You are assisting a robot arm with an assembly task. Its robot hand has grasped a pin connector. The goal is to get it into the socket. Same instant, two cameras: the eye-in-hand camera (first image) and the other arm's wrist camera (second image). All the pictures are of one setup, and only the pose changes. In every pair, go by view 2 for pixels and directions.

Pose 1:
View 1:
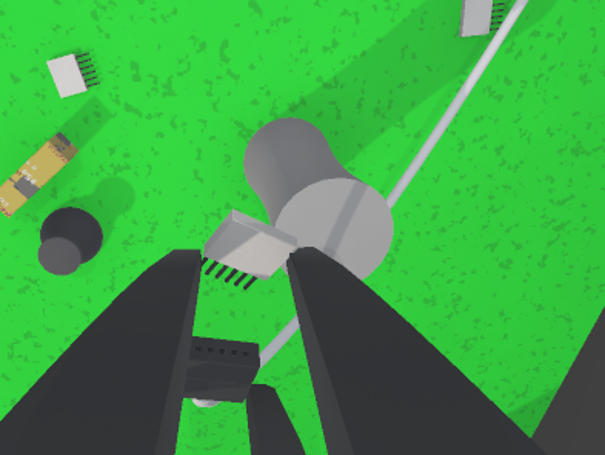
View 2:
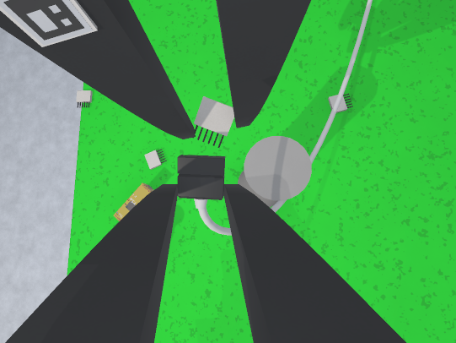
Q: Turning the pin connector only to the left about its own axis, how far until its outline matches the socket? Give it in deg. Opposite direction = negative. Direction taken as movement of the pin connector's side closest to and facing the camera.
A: 0.0
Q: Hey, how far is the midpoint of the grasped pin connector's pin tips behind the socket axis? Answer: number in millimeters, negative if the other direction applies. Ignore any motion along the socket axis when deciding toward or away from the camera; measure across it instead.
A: +22.4
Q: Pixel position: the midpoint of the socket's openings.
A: (201,156)
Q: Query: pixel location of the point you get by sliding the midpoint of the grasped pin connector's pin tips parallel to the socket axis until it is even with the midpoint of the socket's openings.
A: (205,151)
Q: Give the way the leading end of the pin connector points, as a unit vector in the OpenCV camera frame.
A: [-0.34, 0.90, 0.28]

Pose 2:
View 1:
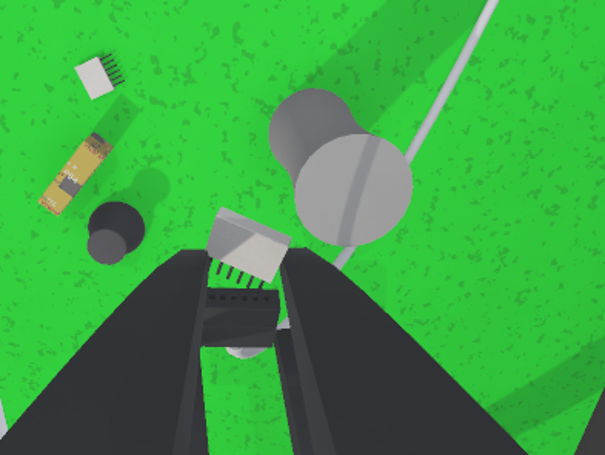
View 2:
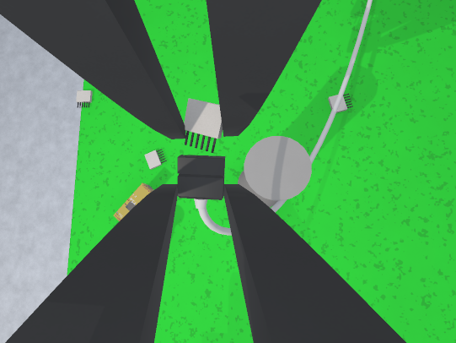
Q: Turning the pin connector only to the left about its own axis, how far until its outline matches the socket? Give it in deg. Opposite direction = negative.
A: -19.8
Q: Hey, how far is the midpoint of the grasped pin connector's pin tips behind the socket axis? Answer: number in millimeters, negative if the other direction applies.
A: +4.3
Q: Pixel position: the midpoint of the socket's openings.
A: (201,156)
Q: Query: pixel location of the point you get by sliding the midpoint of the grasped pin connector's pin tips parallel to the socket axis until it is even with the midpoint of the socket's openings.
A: (198,155)
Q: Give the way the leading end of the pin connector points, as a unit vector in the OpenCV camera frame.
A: [-0.19, 0.93, 0.31]

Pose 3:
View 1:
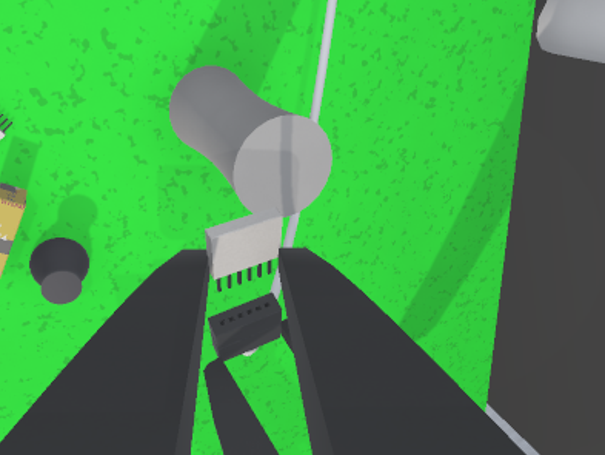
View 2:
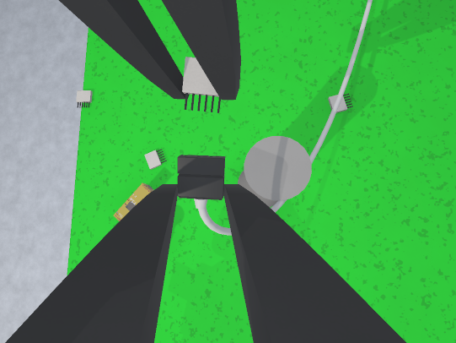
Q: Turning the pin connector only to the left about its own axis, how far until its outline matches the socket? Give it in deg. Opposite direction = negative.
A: +1.4
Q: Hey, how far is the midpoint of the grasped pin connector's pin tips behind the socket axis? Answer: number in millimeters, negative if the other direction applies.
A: -1.9
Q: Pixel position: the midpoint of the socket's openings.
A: (201,156)
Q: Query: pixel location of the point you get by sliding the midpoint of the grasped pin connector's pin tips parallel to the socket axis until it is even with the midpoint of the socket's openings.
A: (200,156)
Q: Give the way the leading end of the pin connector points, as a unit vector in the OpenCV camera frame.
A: [-0.11, 0.98, 0.15]
